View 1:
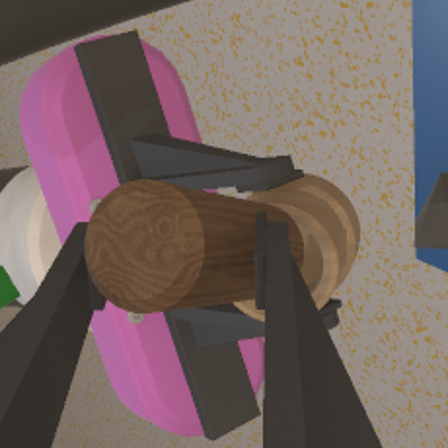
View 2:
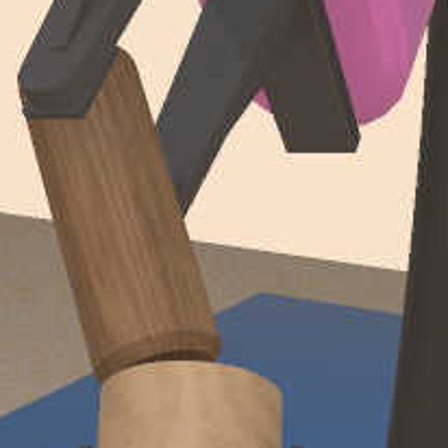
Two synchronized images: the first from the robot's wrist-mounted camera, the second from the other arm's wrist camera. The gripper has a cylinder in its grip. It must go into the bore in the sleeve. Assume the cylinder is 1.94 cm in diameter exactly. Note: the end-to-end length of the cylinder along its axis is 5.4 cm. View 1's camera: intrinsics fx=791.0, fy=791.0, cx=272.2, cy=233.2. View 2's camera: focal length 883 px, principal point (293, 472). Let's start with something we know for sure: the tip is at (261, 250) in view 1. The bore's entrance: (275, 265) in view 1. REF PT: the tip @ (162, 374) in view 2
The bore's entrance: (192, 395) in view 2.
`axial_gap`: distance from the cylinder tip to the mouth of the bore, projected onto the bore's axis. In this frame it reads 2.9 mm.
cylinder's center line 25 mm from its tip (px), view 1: (214, 249)
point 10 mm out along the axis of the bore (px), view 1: (265, 279)
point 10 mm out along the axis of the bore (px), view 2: (194, 332)
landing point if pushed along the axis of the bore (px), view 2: (162, 392)
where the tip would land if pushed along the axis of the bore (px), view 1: (264, 247)
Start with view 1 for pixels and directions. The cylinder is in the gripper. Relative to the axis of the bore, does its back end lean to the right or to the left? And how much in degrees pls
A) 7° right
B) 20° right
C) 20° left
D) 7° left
D
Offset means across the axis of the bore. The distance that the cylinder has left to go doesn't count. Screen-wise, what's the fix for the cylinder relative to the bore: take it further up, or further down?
Take it further down on the screen.
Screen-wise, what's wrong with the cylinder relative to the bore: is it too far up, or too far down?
It's too far up on the screen.
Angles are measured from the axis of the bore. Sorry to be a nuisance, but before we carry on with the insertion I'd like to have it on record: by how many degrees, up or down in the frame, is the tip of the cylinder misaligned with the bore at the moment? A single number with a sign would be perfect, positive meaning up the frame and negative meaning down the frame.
-16°
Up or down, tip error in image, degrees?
Down 16°
